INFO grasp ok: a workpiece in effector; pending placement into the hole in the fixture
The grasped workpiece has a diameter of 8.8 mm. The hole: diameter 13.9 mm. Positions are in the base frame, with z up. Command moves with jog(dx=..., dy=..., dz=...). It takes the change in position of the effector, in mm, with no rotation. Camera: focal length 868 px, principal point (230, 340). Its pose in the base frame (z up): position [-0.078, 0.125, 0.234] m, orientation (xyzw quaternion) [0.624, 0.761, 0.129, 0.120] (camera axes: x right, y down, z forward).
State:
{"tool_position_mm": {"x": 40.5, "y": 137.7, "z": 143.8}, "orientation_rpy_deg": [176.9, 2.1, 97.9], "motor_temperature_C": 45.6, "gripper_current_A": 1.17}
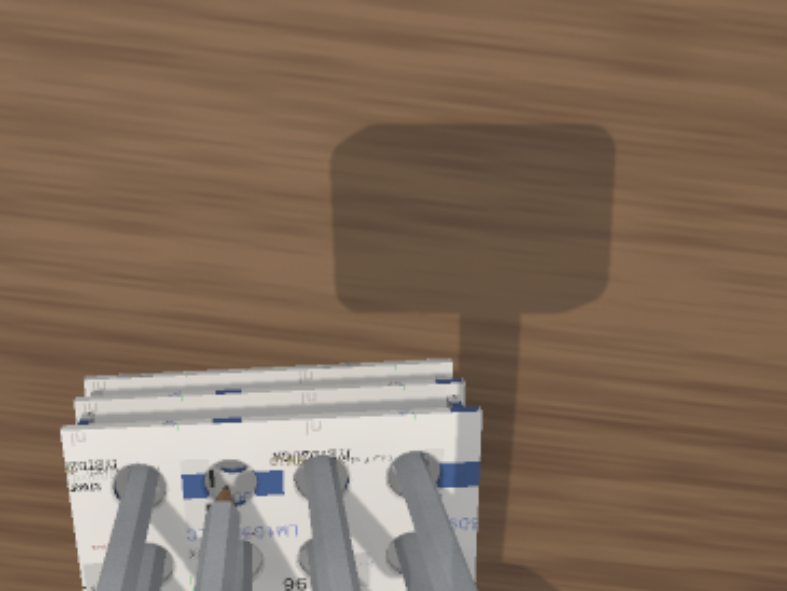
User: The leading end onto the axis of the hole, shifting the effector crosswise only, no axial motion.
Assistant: jog(dx=-0.5, dy=1.0, dz=0.0)
